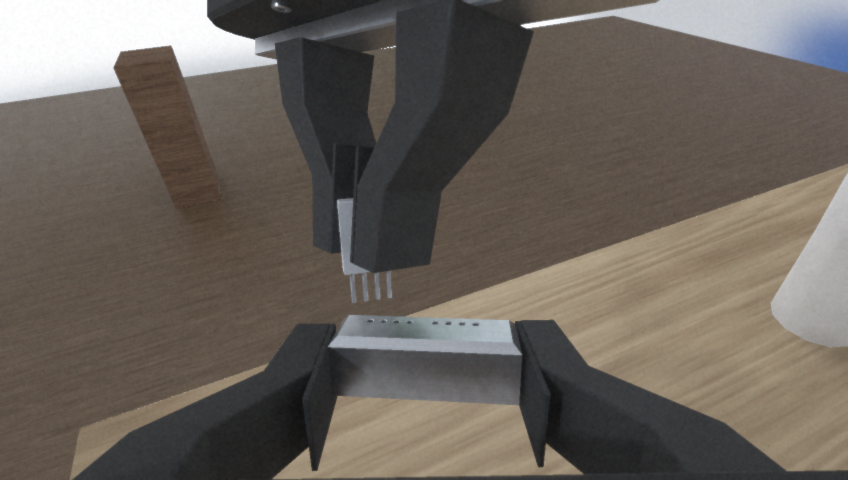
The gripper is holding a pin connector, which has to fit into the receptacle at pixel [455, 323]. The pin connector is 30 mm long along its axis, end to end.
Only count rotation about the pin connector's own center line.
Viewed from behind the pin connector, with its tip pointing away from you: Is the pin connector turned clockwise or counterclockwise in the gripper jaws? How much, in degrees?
26° clockwise
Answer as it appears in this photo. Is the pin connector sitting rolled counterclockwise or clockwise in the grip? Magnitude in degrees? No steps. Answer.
26° clockwise
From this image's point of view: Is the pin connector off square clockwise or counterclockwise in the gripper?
clockwise
